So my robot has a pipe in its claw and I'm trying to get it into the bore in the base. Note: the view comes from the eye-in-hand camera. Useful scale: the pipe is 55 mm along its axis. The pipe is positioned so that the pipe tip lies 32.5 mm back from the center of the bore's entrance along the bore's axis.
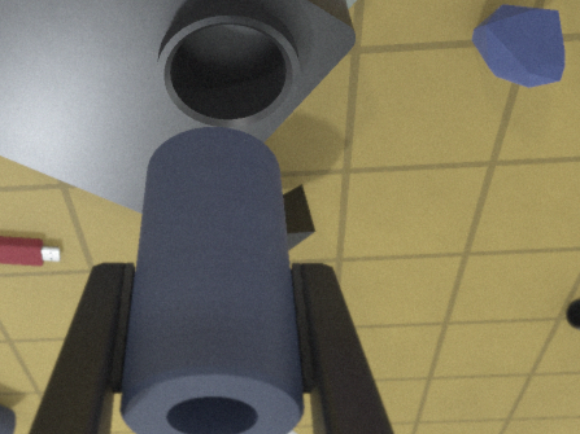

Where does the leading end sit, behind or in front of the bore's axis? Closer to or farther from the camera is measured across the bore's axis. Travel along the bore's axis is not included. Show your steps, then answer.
Leading end at [213, 177], bore at [228, 78]
Gap along the axis ≈ 32.5 mm
Pushed straight in, it lands at [215, 89]
Its miss has a component of 11.4 px away from the viewer
Scale that way ≈ 3.1 px/mm
Offset = 11.4 / 3.1 = 3.7 mm
Answer: behind
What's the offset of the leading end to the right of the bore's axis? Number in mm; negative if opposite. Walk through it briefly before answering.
Leading end at [213, 177], bore at [228, 78]
Gap along the axis ≈ 32.5 mm
Pushed straight in, it lands at [215, 89]
Its miss has a component of 13.3 px to the left
Scale that way ≈ 3.84 px/mm
Offset = 13.3 / 3.84 = 3.5 mm
Answer: -3.5
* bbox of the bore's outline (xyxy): [170, 28, 286, 123]
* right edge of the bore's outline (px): [286, 78]
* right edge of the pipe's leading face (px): [280, 177]
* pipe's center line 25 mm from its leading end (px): [213, 267]
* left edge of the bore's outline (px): [169, 78]
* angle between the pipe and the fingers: 0°
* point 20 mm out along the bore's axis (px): [228, 128]
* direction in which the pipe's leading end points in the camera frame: [-0.01, -0.68, 0.74]
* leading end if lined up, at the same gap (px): [229, 165]
